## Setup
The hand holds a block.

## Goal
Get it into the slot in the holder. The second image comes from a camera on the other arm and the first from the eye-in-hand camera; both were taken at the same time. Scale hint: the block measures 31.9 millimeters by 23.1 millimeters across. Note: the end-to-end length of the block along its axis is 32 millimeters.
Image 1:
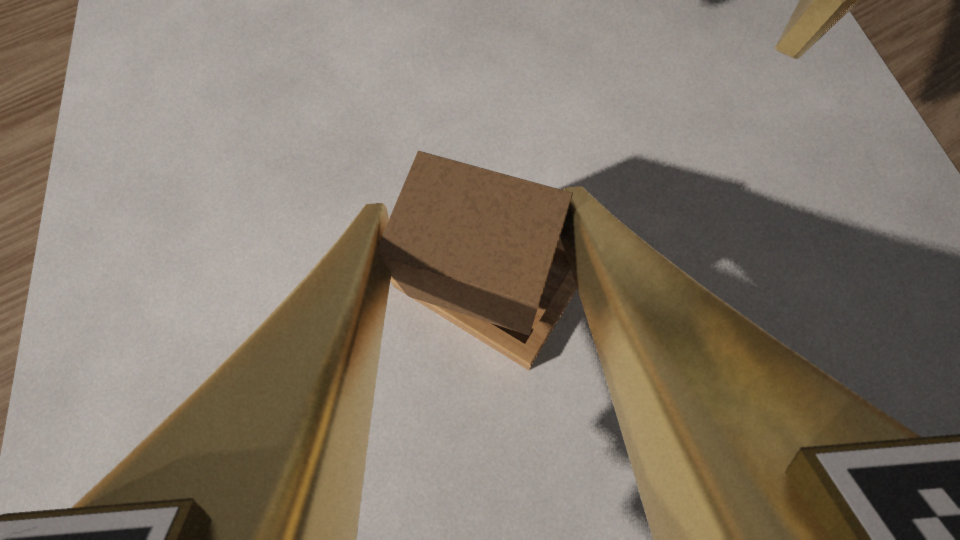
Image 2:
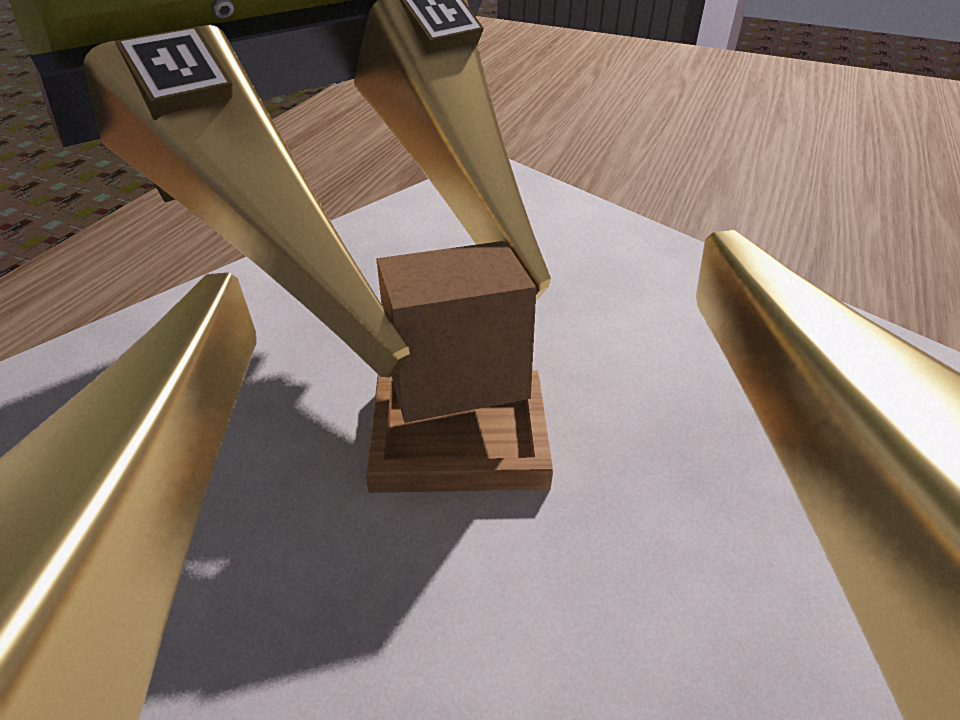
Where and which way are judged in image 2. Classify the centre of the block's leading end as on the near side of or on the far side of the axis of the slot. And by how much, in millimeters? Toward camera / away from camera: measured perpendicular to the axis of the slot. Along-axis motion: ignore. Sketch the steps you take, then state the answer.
Image 2: lower end at [457, 382], slot at [459, 417]
Image 1: lower end at [482, 273], slot at [492, 265]
Let g be the gap along the axis, d the offset away from image 2's camera, and s the offset to the right in image 2
s ≈ -0.4 mm
In image 2 it looks 8.9 mm out along the axis: 0.69 g + 0.72 d = 8.9
In image 1 it looks -1.9 mm out along the axis: 0.37 g - 0.78 d + 0.5 s = -1.9
Solving: g = 7.1 mm, d = 5.6 mm
Final answer: Far side, 5.6 mm

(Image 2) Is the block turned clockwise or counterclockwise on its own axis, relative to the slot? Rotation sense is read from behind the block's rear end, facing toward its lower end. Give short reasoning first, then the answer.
Across its lower end, its midline runs from [396, 393] to [516, 371]
Matched to the slot, that would run from [395, 383] to [519, 380]
So it's rolled about 14° counterclockwise
Final answer: Counterclockwise

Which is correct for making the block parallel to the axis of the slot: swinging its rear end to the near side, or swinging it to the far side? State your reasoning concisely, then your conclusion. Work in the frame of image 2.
If it were straight, the block would be seen about 47° from end-on
It's seen about 51° from end-on
Its rear end leans 51 - 47 = 4° to the far side, so its lower end points to the near side
Final answer: Near side

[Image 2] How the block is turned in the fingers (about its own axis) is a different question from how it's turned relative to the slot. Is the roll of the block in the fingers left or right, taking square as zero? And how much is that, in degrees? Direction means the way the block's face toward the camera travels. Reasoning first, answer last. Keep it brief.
Across its lower end, its midline runs from [396, 393] to [516, 371]
Square in the fingers, that would run from [405, 408] to [504, 358]
So it's rolled about 23° left
Final answer: Left, 23°

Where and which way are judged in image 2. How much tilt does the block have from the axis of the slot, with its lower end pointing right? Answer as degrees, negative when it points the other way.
1
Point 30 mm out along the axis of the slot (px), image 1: [492, 213]
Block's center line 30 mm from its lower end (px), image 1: [475, 227]
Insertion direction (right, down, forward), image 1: [0.03, 0.36, 0.93]
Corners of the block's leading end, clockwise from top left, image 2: [388, 366], [503, 346], [530, 399], [404, 423]
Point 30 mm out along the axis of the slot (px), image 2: [458, 325]
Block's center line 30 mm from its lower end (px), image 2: [453, 281]
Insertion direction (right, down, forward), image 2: [-0.01, 0.75, 0.66]
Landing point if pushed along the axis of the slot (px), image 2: [457, 401]
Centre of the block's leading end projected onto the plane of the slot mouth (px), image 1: [483, 282]
